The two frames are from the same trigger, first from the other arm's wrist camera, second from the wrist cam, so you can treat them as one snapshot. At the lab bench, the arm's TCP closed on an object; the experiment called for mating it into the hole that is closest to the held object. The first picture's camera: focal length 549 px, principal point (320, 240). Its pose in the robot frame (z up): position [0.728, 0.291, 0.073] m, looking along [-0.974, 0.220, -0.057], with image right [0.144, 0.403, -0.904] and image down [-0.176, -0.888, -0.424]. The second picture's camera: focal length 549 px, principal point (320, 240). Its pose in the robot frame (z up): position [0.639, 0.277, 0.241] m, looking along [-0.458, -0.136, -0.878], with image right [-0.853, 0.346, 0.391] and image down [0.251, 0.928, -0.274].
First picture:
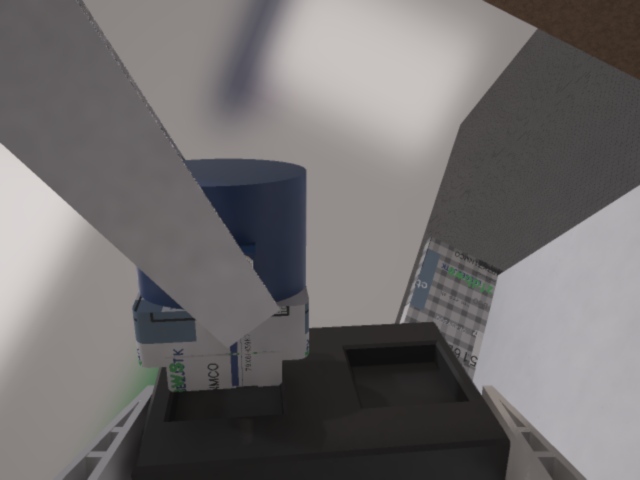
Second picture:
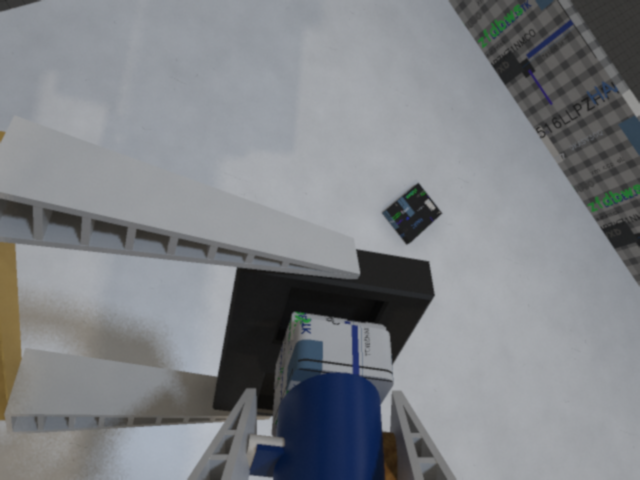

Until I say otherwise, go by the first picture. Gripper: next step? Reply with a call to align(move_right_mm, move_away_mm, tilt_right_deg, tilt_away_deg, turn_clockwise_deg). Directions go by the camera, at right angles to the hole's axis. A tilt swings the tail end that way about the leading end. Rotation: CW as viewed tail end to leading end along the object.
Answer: align(-0.3, -0.4, 0, 0, 0)
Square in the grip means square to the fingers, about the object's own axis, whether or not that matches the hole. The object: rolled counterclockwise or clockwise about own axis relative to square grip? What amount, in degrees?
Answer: Clockwise, 13°
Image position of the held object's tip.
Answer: (228, 359)
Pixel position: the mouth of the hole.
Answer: (228, 381)
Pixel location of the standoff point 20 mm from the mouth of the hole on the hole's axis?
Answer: (225, 322)
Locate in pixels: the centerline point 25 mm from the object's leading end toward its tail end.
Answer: (223, 282)
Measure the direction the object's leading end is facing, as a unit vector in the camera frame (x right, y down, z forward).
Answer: [-0.01, 0.93, 0.36]
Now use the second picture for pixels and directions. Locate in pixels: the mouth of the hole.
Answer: (327, 323)
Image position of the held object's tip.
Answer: (328, 343)
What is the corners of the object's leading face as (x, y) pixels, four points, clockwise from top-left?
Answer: (294, 311), (382, 324), (358, 370), (278, 359)
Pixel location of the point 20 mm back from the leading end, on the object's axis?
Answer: (328, 398)
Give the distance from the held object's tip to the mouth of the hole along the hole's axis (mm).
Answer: 7.5 mm
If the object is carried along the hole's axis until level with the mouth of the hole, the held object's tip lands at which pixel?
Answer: (328, 324)
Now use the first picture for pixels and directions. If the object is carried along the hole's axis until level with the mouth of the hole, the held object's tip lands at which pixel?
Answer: (229, 380)
